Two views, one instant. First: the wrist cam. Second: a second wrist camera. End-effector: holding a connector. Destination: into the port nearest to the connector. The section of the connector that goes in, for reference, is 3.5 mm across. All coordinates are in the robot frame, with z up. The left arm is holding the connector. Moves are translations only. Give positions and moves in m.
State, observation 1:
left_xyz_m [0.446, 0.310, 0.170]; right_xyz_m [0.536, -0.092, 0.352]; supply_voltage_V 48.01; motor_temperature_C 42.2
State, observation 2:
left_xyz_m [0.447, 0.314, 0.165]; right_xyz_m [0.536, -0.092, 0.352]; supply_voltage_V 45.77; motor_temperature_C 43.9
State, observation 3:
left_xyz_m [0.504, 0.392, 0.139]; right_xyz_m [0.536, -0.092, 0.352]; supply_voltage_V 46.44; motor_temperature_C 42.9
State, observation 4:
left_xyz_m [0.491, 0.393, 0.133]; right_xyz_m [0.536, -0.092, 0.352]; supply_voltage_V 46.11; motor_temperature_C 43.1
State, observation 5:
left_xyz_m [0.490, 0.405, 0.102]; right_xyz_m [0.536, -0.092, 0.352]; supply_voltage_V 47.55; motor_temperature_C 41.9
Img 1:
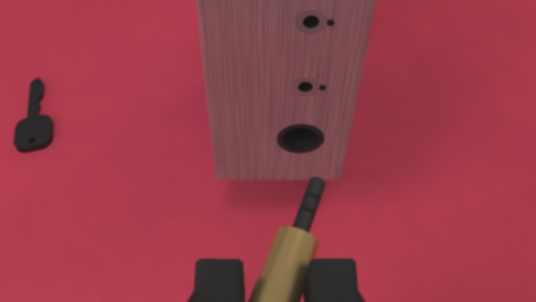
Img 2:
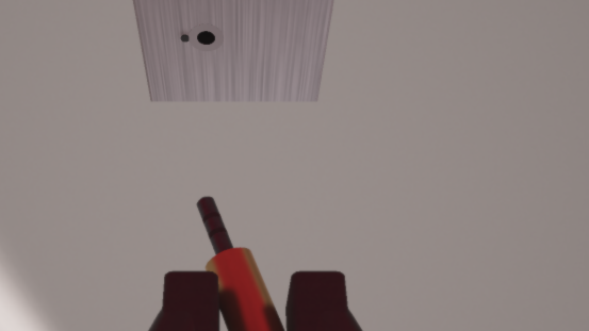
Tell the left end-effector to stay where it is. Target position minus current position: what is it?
[0.000, 0.000, 0.000]
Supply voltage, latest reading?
47.55 V
